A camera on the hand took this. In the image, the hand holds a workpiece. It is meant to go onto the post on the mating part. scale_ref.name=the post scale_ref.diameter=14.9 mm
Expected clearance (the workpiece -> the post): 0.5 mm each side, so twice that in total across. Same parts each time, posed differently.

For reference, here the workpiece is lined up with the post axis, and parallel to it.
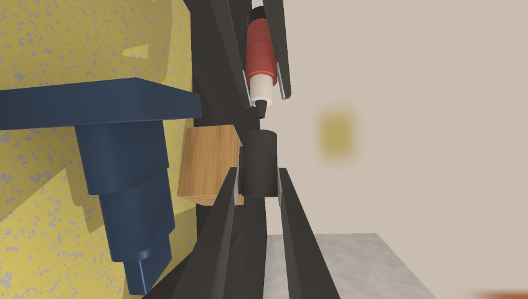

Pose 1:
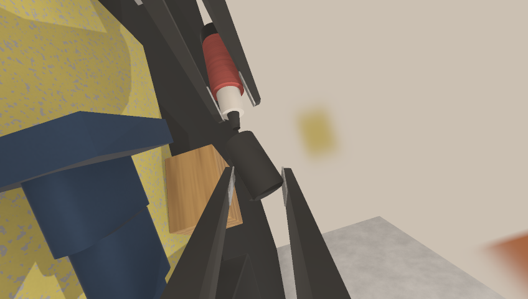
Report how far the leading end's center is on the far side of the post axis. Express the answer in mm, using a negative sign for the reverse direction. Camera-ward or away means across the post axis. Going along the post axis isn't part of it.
5
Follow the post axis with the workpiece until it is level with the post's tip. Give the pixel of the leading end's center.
(237, 132)
